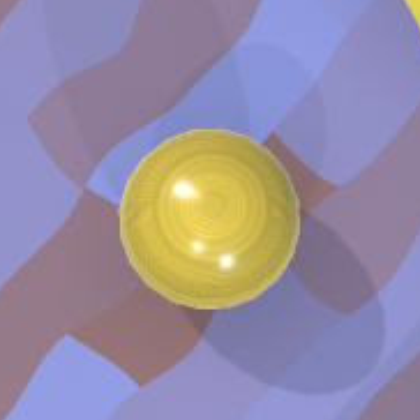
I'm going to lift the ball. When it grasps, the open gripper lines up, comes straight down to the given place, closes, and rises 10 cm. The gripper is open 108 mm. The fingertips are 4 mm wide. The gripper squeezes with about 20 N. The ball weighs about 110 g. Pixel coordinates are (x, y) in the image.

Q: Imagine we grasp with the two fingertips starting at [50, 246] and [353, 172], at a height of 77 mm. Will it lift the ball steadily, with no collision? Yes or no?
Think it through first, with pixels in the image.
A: Way in: clear.
Between the pads: nothing. They close 7 mm short of it.
Answer: No
